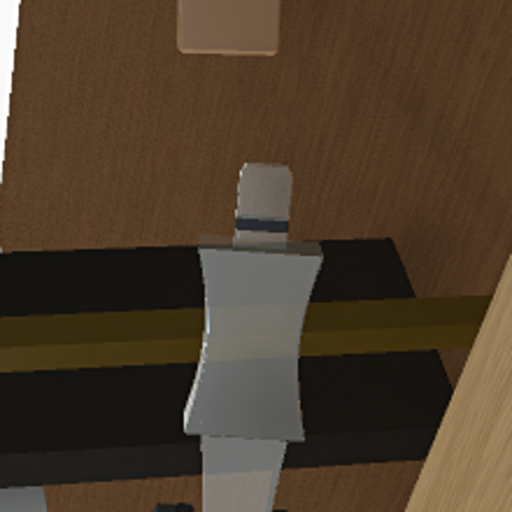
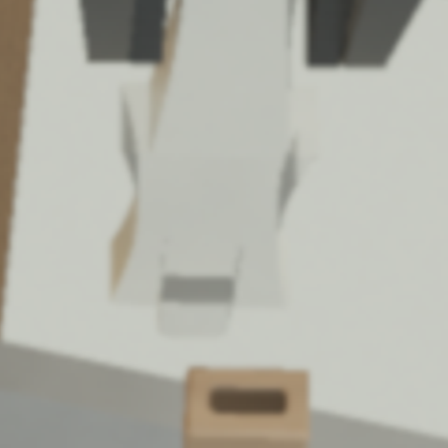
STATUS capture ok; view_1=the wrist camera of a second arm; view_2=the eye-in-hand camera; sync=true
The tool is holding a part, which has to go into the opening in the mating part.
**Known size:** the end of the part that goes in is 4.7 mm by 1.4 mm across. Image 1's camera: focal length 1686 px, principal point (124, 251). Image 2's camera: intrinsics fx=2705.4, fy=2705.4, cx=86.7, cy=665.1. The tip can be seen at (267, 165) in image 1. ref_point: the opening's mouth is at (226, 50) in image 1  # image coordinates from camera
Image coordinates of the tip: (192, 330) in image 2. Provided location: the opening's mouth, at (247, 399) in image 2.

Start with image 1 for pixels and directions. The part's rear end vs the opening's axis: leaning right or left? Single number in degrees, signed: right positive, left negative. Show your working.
Tip at (267, 165)
30 mm back along its center line: (238, 476)
If it were straight, that would be at (251, 478)
The difference has a component of 12.5 px left
At about 10.73 px/mm, that's 12.5 / 10.73 = 1.2 mm
Its rear end leans asin(1.2 / 30) = 2° that way, so its tip points right
Final answer: -2

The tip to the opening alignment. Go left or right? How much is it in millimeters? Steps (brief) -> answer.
Tip at (267, 165), opening at (226, 50)
Gap along the axis ≈ 10.1 mm
Pushed straight in, it lands at (273, 51)
Its miss has a component of 46.7 px right
Scale that way ≈ 11.54 px/mm
Offset = 46.7 / 11.54 = 4.0 mm
Final answer: Left, 4.0 mm

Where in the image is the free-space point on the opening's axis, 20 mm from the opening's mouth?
(216, 270)

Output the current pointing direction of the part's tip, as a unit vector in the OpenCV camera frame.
[0.07, -0.96, -0.29]

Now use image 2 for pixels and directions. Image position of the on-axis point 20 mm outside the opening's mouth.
(261, 255)

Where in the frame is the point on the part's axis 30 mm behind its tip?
(226, 69)

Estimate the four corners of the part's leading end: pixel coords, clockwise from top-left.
(163, 322), (220, 323), (220, 338), (163, 337)

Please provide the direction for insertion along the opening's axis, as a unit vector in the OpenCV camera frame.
[0.01, 0.35, 0.94]

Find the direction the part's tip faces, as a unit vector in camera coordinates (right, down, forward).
[-0.03, 0.36, 0.93]

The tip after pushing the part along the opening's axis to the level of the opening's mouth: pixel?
(188, 399)

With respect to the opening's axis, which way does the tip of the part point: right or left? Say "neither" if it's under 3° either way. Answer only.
neither

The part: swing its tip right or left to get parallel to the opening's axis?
Right
